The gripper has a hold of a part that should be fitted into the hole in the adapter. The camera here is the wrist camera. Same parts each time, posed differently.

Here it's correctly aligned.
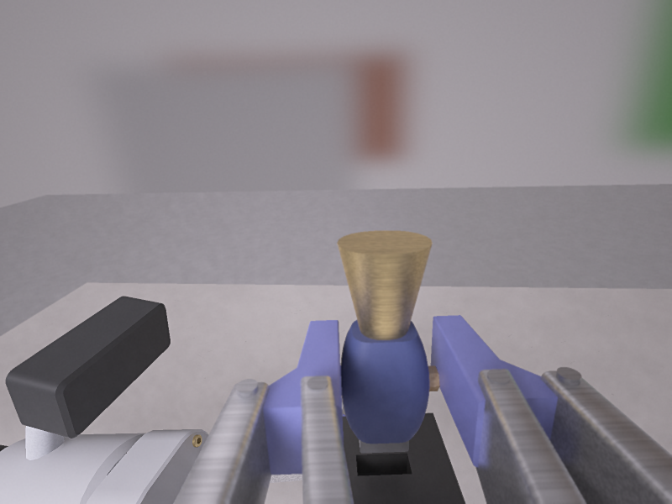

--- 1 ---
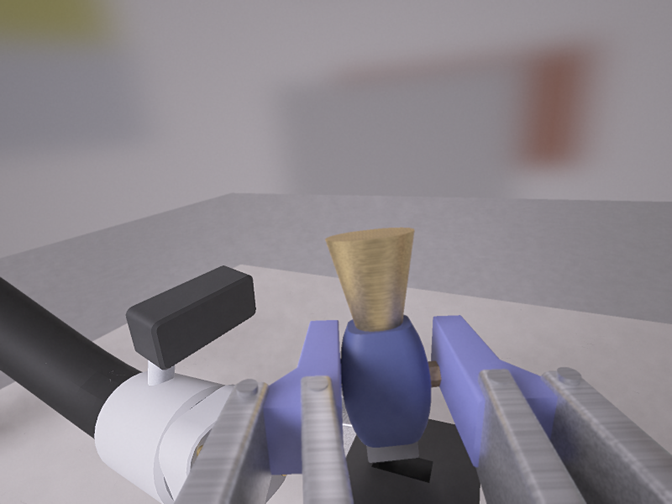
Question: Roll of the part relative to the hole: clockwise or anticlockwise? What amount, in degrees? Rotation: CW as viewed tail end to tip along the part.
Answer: 22° anticlockwise

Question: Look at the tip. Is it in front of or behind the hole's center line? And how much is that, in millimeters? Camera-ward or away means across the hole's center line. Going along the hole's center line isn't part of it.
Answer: 1 mm behind

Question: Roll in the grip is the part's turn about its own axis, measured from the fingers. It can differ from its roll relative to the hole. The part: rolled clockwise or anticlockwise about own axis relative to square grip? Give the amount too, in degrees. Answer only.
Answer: 0°

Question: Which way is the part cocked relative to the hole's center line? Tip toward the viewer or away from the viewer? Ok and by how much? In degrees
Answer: 6° toward

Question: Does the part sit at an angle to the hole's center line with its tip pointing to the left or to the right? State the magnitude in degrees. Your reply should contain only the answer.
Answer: 5° right
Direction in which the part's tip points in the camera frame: [0.12, 0.98, 0.16]
